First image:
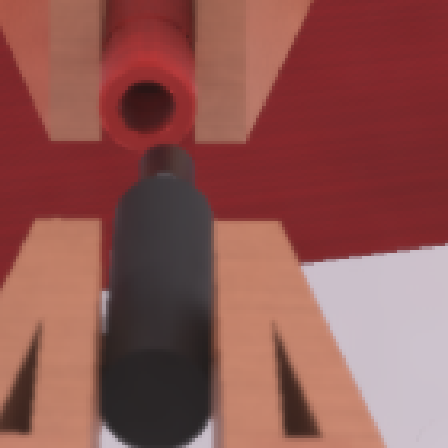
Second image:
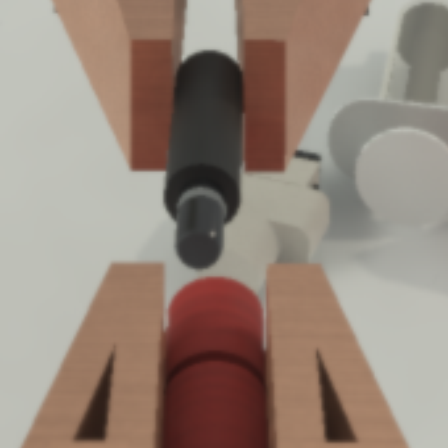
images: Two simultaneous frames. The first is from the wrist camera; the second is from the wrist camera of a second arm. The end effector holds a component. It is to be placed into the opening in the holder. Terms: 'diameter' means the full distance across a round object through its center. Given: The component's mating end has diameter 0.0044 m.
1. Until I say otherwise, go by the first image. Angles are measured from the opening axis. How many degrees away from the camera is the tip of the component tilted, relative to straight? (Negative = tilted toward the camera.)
-2°
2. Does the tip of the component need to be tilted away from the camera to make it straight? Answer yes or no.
yes
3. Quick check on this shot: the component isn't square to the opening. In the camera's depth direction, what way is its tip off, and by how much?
Toward the camera, 2°
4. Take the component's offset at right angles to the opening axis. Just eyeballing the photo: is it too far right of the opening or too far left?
It's too far right.
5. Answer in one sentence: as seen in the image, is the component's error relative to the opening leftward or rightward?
Its error is rightward.
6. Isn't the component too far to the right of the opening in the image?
Yes
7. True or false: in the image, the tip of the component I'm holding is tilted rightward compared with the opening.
True
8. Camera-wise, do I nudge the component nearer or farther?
nearer
